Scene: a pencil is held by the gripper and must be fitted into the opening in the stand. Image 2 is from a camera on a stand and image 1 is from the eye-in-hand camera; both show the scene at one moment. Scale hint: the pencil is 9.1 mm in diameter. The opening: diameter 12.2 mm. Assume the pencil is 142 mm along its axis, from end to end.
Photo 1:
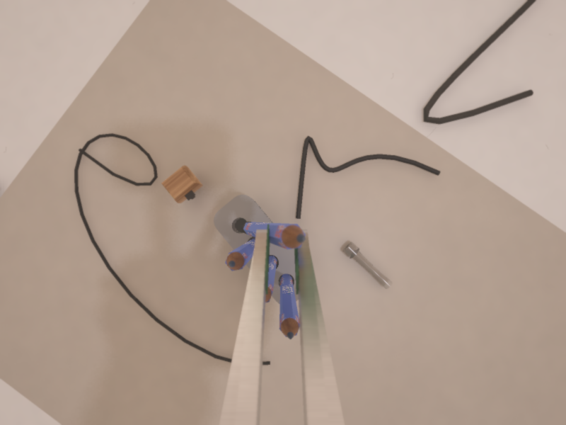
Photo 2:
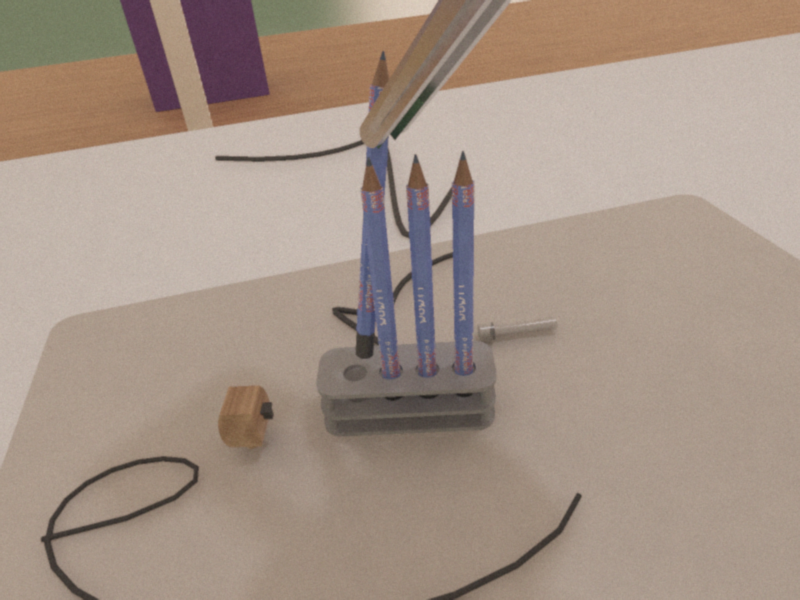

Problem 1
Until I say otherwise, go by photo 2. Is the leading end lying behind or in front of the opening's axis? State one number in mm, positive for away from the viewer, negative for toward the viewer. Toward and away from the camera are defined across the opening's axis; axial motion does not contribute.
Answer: 3.2

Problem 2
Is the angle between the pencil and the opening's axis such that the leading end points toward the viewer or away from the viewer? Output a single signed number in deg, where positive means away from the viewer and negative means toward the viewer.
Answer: -8
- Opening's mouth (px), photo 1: (239, 225)
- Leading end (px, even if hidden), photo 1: (247, 227)
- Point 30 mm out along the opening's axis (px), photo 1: (233, 226)
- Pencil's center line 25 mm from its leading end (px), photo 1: (251, 228)
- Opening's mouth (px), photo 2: (354, 372)
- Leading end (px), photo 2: (364, 355)
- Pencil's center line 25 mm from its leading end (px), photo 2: (366, 311)
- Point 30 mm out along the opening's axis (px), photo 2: (347, 327)
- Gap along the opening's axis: 7.8 mm
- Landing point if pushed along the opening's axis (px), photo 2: (365, 366)
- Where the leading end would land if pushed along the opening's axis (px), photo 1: (248, 227)

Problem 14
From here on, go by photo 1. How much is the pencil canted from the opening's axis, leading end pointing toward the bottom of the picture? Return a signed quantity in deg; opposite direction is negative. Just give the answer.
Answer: 0

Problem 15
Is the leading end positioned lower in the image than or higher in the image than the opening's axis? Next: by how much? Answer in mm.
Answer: Lower, 1.4 mm

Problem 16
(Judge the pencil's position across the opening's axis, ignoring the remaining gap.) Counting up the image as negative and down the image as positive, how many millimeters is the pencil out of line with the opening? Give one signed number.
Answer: +1.4 mm
